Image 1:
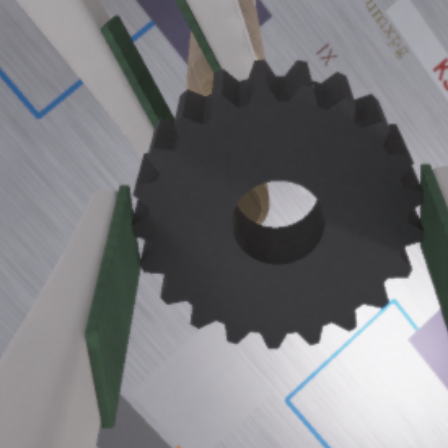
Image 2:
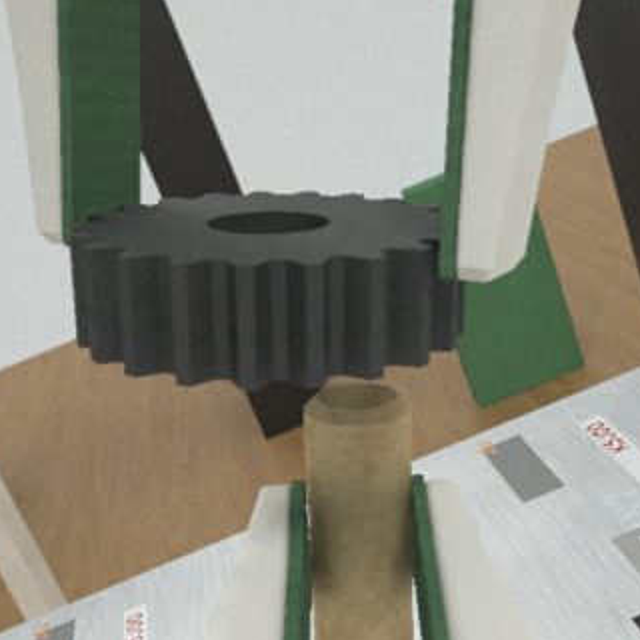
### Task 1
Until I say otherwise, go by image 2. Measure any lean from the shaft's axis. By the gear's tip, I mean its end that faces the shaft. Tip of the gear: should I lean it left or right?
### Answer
Right.
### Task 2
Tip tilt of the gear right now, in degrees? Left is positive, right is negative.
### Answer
+2°
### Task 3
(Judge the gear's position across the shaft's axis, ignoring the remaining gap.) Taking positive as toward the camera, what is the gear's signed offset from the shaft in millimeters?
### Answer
+3.8 mm
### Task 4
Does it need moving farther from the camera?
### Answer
Yes.
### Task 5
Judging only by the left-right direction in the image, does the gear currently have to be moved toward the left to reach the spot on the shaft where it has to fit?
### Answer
No
